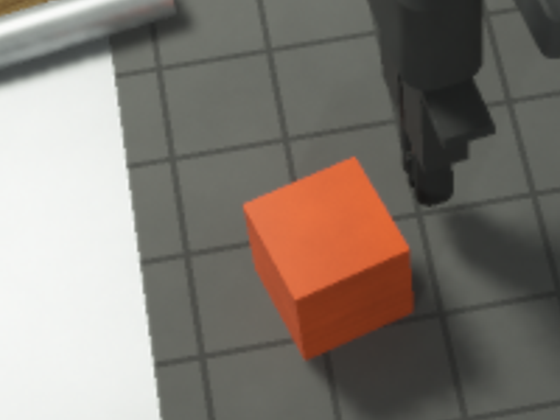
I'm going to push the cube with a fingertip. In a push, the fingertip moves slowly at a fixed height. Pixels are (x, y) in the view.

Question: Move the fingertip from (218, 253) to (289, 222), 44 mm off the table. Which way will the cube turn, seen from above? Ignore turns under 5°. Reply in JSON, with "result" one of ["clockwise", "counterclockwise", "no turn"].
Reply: {"result": "clockwise"}
